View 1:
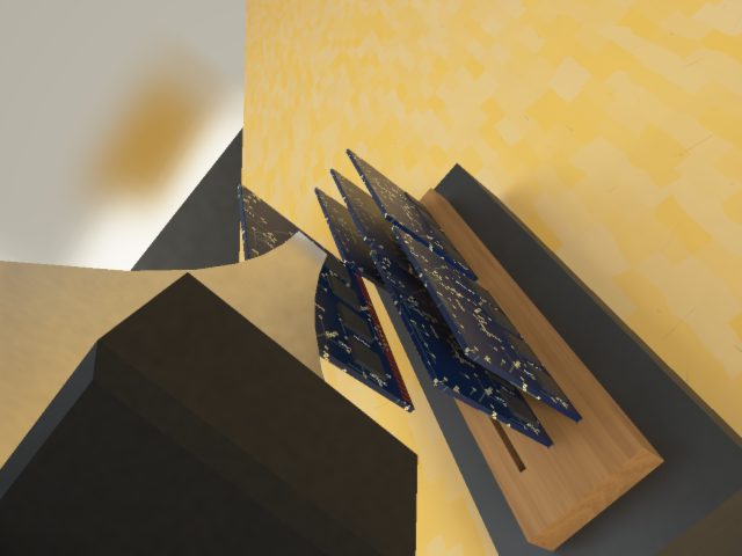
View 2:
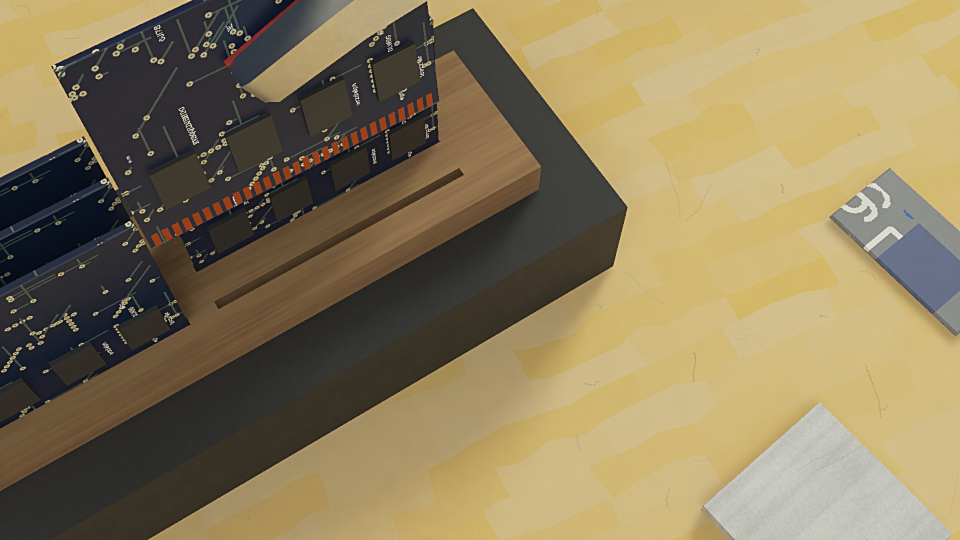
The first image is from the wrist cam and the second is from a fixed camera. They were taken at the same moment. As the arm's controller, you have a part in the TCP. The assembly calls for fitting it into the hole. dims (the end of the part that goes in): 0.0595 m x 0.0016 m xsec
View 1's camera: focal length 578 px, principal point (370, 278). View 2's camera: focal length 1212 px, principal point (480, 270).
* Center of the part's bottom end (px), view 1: (382, 335)
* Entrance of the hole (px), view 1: (478, 392)
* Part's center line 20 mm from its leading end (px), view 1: (332, 299)
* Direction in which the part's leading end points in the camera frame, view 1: [0.67, 0.52, 0.53]
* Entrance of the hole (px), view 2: (342, 236)
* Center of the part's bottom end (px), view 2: (298, 171)
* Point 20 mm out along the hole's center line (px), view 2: (332, 190)
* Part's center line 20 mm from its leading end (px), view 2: (277, 104)
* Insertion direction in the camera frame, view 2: [-0.01, 0.43, 0.90]
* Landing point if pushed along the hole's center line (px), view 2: (320, 257)
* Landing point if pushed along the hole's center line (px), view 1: (466, 381)
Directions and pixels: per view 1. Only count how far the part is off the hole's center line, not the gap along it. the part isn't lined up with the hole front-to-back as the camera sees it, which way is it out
back, away from the camera
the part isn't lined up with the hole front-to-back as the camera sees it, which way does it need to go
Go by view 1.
forward, toward the camera
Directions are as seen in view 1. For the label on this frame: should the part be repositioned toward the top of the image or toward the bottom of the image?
Bottom
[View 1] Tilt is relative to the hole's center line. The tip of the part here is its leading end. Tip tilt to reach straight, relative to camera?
1.9° toward the camera.
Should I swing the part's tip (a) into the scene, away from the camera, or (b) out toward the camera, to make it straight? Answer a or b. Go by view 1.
b
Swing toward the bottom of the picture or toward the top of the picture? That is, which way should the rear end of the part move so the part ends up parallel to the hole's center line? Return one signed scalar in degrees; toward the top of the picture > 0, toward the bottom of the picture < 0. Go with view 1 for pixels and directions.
-4.9
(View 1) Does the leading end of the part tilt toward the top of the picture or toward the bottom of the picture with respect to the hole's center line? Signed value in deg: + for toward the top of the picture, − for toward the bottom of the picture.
-4.9
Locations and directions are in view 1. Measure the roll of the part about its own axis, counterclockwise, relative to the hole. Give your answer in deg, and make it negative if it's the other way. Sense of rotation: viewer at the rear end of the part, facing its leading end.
-0.9
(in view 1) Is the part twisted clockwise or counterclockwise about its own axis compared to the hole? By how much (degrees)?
0.9° clockwise
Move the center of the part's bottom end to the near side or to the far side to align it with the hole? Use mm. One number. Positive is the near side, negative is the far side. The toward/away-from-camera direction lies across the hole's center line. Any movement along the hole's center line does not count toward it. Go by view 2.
-3.8
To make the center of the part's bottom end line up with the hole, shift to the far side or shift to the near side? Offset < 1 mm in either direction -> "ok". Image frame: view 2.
Far side
